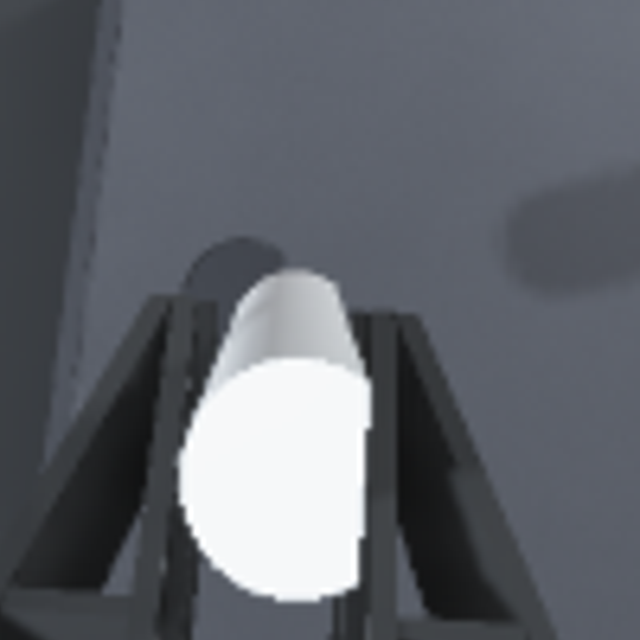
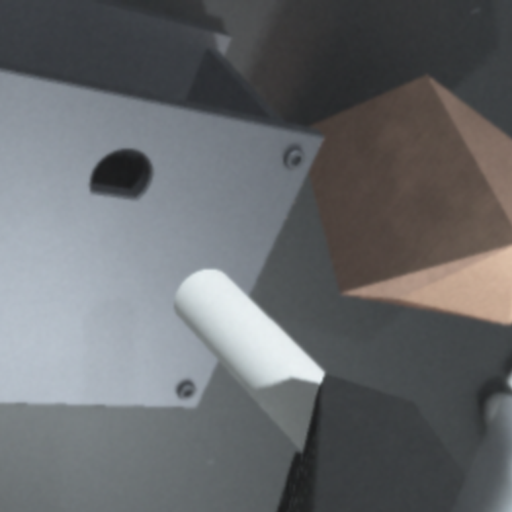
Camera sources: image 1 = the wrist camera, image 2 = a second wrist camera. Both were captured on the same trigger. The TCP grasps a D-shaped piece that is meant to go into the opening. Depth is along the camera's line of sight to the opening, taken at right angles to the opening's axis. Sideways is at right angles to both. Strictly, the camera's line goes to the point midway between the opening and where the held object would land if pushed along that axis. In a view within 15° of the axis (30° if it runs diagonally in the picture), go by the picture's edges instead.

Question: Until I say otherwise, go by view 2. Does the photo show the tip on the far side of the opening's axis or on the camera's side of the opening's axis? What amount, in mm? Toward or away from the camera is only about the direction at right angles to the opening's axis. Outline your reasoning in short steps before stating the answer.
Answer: Tip at (203, 298), opening at (121, 178)
Gap along the axis ≈ 38.2 mm
Pushed straight in, it lands at (117, 178)
Its miss has a component of 3.1 px towards the camera
Scale that way ≈ 4.32 px/mm
Offset = 3.1 / 4.32 = 0.7 mm
So: 0.7 mm to the camera's side
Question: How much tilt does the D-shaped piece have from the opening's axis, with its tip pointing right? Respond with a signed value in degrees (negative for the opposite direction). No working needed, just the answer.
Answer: -5
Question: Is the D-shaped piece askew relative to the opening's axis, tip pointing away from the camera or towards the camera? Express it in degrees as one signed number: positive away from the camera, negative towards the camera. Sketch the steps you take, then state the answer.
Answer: If it were straight, the D-shaped piece would be seen about 46° from end-on
It's seen about 40° from end-on
Its tail end leans 46 - 40 = 6° towards the camera, so its tip points away from the camera
So: 6
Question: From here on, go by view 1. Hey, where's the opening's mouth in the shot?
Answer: (243, 301)
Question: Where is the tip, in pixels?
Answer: (295, 335)
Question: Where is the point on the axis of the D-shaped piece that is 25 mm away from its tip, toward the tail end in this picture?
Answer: (295, 360)
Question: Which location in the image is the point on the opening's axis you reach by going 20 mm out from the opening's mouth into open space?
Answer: (268, 312)
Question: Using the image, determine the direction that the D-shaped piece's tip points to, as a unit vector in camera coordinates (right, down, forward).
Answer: [0.02, 0.16, 0.99]
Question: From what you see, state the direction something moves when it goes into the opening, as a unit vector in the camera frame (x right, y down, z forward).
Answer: [-0.12, 0.16, 0.98]
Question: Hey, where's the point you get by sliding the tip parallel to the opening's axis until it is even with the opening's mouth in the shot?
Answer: (242, 310)
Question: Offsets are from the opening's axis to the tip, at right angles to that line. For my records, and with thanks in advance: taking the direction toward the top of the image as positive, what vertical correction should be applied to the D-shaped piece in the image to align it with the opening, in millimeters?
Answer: +1.0 mm
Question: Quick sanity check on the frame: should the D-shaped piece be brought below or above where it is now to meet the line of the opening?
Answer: Above
